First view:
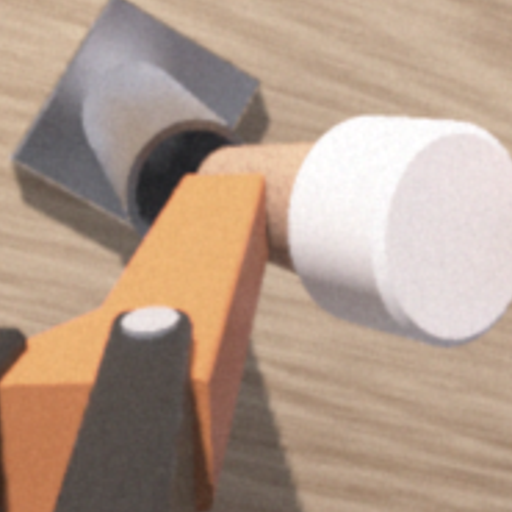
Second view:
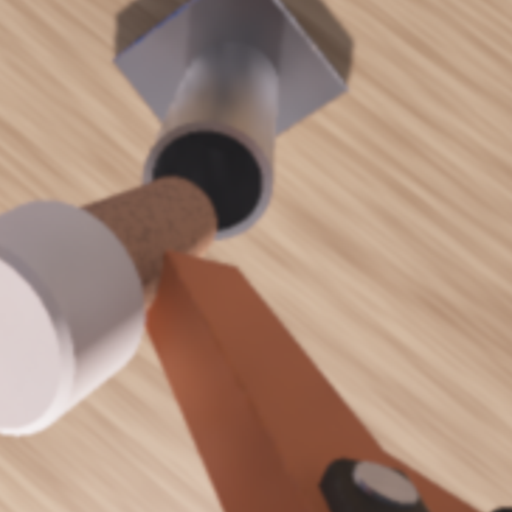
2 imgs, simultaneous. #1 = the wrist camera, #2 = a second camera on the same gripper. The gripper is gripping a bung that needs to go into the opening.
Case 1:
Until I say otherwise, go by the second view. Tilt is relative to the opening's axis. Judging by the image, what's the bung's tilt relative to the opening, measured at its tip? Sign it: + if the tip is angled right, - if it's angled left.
20°
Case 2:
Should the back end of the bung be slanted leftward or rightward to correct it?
It should be slanted rightward.
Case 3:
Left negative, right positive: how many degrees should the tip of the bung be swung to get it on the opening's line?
-20°
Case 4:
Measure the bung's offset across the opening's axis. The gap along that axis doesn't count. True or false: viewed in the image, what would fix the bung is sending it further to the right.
True
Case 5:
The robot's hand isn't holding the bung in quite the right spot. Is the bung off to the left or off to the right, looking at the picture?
It's off to the left.
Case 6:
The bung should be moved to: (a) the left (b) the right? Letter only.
b
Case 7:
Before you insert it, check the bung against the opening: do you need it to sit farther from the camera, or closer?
Closer
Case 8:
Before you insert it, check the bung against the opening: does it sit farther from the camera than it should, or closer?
Farther
